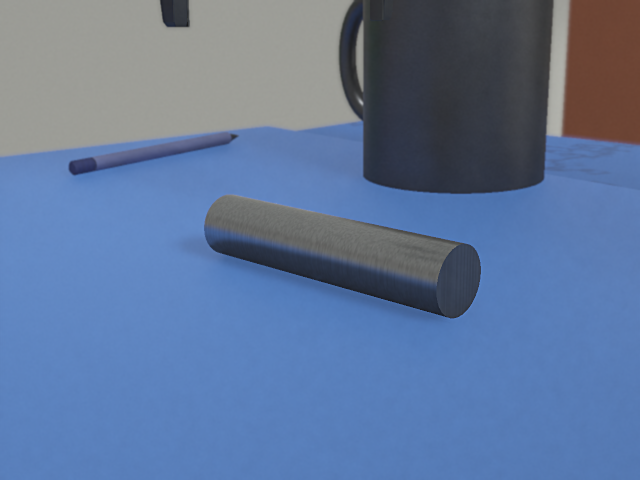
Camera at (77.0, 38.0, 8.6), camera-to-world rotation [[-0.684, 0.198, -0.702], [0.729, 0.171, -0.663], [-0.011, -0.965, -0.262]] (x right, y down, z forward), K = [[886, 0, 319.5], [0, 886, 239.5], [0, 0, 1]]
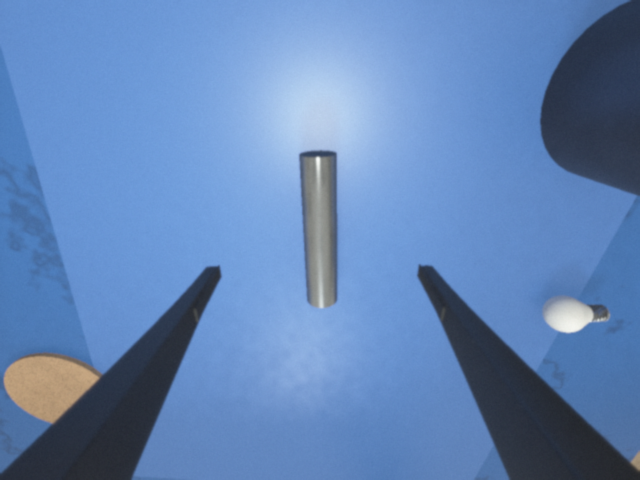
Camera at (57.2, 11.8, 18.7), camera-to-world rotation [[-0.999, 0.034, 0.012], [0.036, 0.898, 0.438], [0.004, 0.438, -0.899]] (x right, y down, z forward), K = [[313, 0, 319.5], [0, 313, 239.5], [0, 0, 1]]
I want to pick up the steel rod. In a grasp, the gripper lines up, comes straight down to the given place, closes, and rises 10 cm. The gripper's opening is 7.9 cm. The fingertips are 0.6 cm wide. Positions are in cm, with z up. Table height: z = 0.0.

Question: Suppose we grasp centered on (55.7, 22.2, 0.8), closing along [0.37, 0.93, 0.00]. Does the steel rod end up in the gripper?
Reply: No
